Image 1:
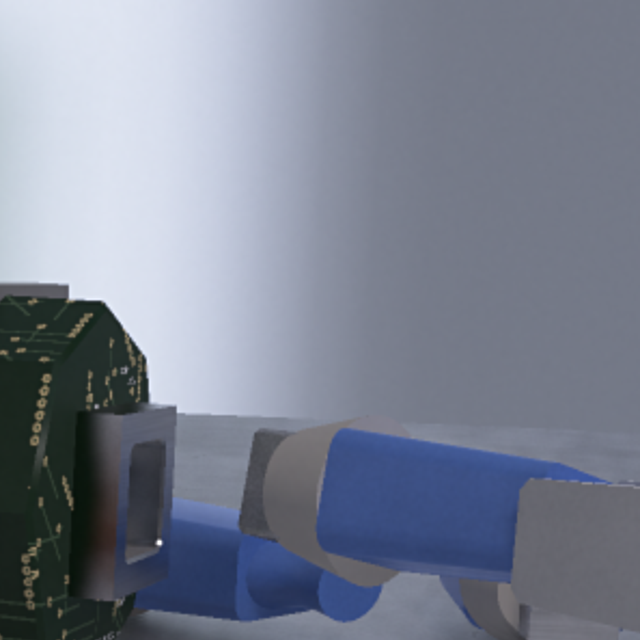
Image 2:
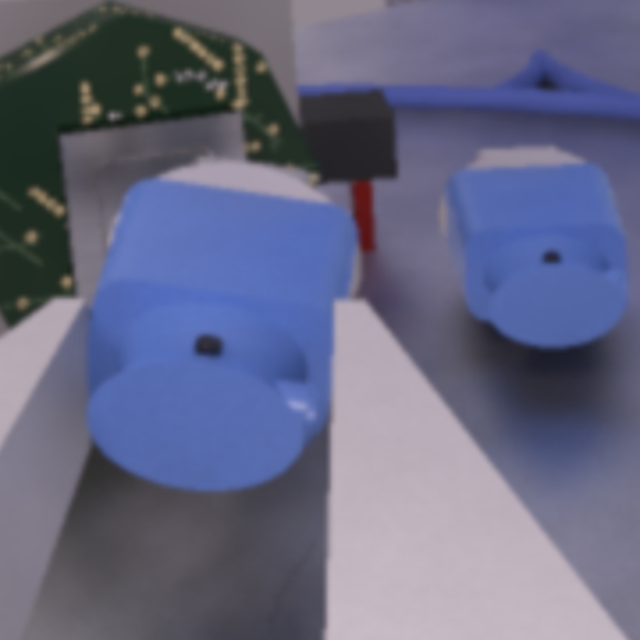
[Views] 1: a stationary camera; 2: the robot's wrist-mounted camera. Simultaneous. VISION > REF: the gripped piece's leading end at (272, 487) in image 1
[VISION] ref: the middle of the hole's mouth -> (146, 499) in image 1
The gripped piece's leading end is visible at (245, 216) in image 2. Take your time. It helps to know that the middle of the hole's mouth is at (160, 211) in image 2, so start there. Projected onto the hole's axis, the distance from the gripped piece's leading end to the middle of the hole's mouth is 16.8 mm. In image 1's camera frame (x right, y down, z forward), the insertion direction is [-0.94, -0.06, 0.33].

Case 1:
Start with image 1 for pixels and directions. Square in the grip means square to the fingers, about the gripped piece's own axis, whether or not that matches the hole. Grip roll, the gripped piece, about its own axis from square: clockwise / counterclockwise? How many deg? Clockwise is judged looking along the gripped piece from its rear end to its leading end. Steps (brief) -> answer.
Across its leading end, its midline runs from (263, 536) to (281, 437)
Square in the fingers, that would run from (267, 537) to (277, 437)
So it's rolled about 8° clockwise
So: 8 deg clockwise
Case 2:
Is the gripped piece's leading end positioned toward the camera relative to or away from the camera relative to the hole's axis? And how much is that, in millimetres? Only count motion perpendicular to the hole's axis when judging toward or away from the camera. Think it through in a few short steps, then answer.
Image 1: leading end at (272, 487), hole at (146, 499)
Image 2: leading end at (245, 216), hole at (160, 211)
Let g be the gap along the axis, d the offset away from image 1's camera, and s the offset downward in image 1
s ≈ -3.5 mm
In image 1 it looks 18.5 mm out along the axis: 0.95 g + 0.3 d = 18.5
In image 2 it looks 8.8 mm across the axis (right is positive): 0.81 d - 0.59 s = 8.8
Solving: g = 16.8 mm, d = 8.3 mm
So: 8.3 mm away
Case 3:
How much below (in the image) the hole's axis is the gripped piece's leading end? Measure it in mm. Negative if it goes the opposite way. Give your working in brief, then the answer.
Leading end at (272, 487), hole at (146, 499)
Gap along the axis ≈ 16.8 mm
Pushed straight in, it lands at (164, 477)
Its miss has a component of 23.5 px up in the image
Scale that way ≈ 6.74 px/mm
Offset = 23.5 / 6.74 = 3.5 mm
So: -3.5
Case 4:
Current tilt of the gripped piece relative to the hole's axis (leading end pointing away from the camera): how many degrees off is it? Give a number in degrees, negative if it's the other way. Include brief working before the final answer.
If it were straight, the gripped piece would be seen about 76° from end-on
It's seen about 58° from end-on
Its rear end leans 76 - 58 = 18° toward the camera, so its leading end points away from the camera
So: +18
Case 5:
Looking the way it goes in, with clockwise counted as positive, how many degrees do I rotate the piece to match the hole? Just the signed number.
-12
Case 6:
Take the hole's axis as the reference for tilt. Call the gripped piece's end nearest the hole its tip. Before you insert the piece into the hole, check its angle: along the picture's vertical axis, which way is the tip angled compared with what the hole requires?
Up
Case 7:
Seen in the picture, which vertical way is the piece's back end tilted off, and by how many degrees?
Down, 2°
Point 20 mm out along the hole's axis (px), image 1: (278, 511)
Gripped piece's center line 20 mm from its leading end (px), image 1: (390, 503)
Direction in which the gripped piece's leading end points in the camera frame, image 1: [-0.79, -0.07, 0.61]
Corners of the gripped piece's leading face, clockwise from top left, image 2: (198, 156), (306, 172), (291, 274), (184, 259)
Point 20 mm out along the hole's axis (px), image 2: (189, 250)
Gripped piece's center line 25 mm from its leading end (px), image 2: (230, 279)
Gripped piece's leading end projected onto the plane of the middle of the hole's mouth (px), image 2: (217, 186)
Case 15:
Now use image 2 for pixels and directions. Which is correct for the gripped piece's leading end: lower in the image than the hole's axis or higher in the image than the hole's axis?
Higher
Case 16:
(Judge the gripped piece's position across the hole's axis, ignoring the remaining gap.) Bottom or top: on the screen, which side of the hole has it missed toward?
top
